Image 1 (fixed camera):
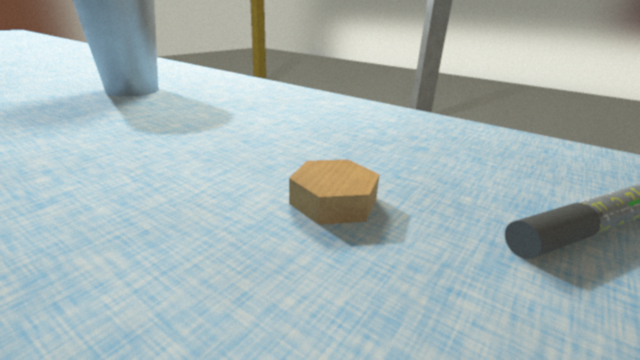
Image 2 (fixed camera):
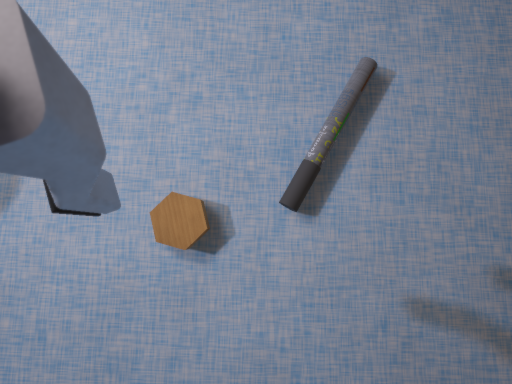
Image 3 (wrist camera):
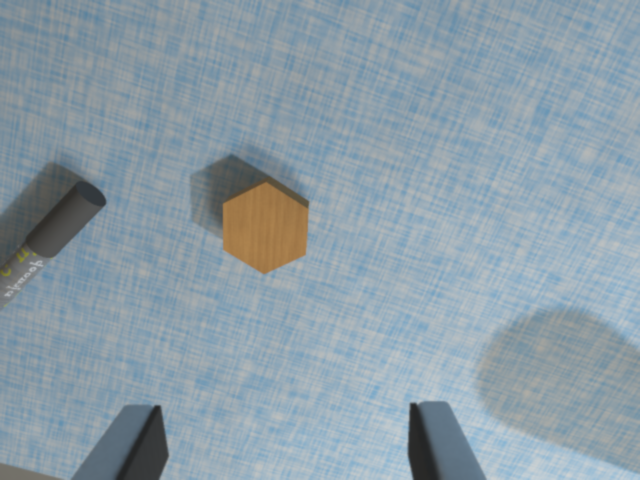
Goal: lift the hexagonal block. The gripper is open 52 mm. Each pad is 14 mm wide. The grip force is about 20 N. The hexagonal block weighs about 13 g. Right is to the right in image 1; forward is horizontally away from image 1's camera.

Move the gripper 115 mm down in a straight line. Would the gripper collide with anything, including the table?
No.
